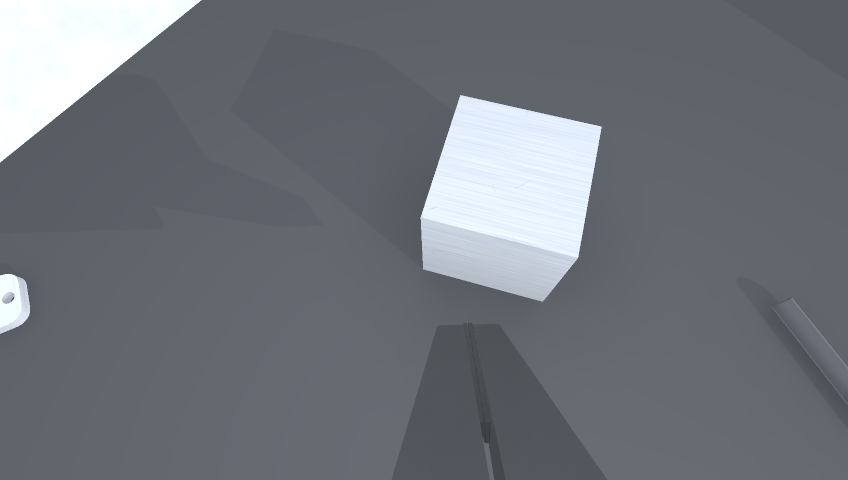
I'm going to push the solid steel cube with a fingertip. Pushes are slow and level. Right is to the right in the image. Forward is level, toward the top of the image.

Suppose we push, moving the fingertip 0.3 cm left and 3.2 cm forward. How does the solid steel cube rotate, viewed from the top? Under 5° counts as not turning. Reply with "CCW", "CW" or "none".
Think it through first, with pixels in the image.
The push goes from (467, 331) to (454, 219).
In the image, it goes mostly up.
The center of mass is at (504, 204). Projected to the push's height, it's at (509, 186).
The push's line passes left of the center of mass.
Pushing up, left of the center of mass, turns it clockwise.
Answer: CW

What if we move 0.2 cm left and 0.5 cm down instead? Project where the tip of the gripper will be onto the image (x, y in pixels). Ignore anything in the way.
(457, 335)
